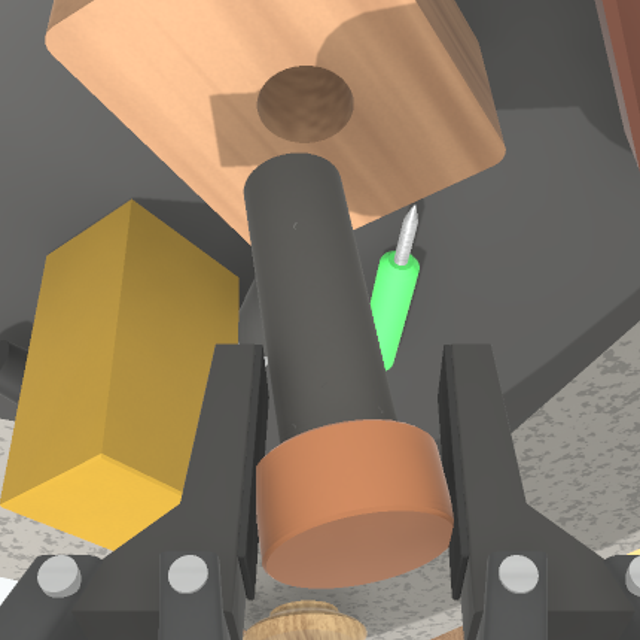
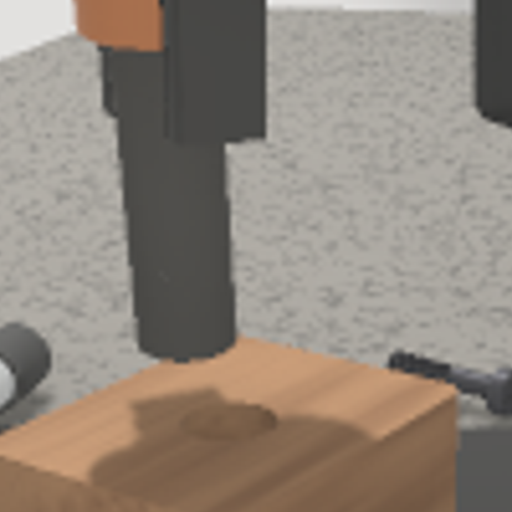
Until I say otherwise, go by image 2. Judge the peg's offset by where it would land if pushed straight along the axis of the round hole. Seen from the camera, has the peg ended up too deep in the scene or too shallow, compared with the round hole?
Too deep
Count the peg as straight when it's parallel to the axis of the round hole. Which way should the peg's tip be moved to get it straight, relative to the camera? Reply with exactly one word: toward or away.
toward
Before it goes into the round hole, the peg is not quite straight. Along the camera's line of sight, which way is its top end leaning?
Toward the camera
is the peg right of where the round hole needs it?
no
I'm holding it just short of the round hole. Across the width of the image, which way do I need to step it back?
To the right.
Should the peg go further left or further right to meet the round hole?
right
